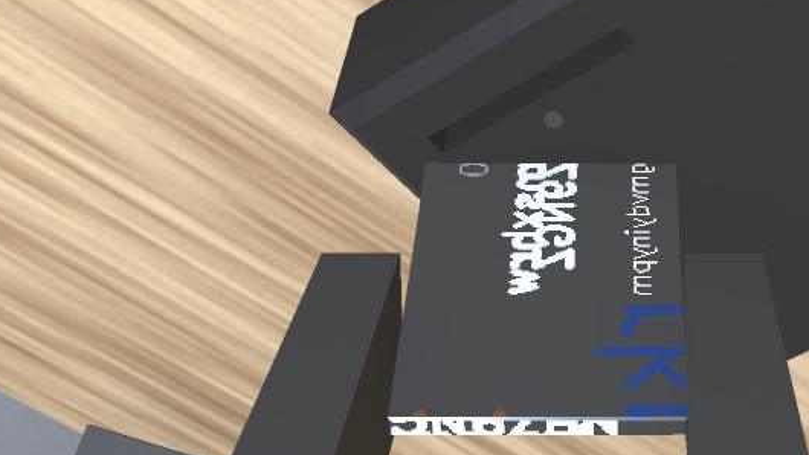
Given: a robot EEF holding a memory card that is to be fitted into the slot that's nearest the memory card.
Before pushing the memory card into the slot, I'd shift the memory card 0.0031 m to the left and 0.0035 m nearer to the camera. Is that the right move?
Not yet. Swing the memory card's tail end 2° to the left, pivoting on its leading end. Turn it 37° anticlockwise, as seen from its tail end. Then make that move, and push it straight in.
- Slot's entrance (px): [528, 91]
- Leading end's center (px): [551, 170]
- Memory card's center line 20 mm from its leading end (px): [543, 319]
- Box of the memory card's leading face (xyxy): [426, 161, 675, 179]
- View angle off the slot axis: 39°
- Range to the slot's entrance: 16.0 cm
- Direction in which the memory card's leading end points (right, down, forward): [-0.02, -0.58, 0.82]
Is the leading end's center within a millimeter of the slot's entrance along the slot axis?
No
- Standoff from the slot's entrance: 0.0073 m
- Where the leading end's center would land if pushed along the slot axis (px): [556, 122]
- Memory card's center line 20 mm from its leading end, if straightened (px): [535, 322]
